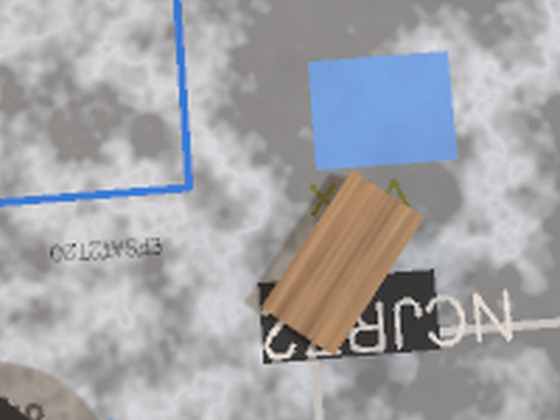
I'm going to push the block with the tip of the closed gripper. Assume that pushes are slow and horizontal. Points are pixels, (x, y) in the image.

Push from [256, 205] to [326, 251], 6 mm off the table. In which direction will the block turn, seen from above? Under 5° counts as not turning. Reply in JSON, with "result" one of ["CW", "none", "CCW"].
{"result": "none"}

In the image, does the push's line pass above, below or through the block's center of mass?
Through it

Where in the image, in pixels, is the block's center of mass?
[343, 263]
